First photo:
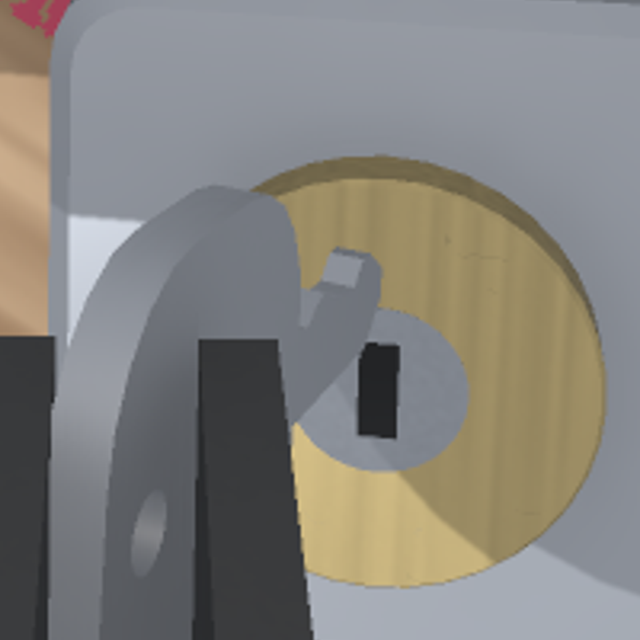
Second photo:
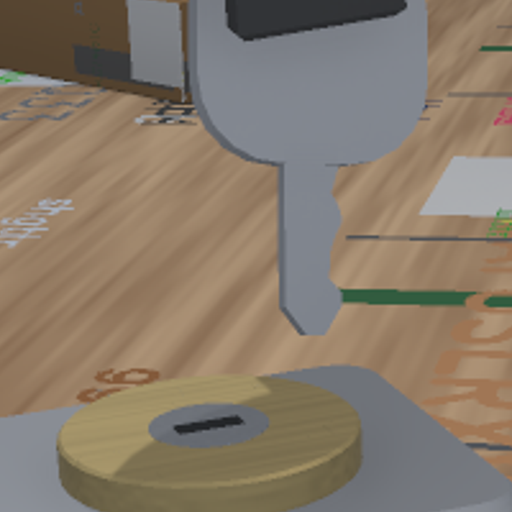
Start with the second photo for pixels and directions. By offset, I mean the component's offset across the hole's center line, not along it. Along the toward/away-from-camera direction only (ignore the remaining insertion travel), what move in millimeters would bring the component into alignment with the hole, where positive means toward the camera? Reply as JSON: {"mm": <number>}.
{"mm": 4.9}
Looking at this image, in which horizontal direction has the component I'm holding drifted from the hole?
To the right.
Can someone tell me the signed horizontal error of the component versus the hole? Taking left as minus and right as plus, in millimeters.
+11.4 mm
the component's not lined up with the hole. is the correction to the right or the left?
to the left
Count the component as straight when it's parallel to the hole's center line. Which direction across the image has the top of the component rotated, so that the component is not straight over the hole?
Right
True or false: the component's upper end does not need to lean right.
true
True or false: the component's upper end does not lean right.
false
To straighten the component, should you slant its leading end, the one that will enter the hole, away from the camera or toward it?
away
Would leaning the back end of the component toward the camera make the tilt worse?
No
